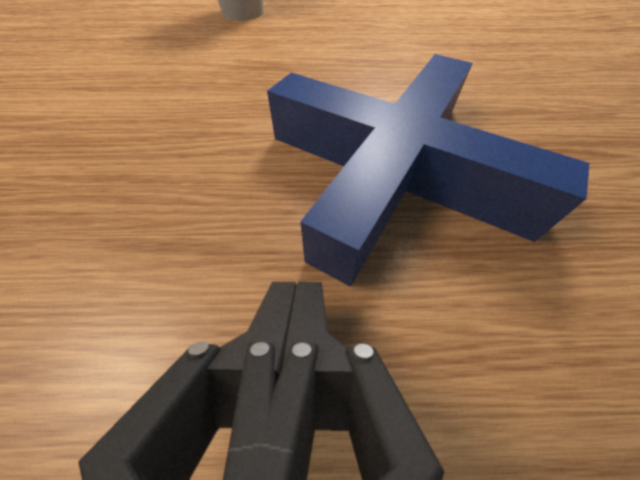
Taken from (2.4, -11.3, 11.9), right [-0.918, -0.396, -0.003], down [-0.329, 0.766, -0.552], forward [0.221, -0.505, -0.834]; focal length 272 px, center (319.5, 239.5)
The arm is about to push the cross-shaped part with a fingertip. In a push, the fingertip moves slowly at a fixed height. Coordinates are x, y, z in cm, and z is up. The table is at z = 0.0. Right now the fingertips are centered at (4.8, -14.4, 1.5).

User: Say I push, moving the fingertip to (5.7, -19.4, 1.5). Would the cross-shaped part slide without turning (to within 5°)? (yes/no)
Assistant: no

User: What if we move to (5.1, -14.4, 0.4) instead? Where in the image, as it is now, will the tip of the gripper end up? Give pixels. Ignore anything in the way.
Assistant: (292, 310)
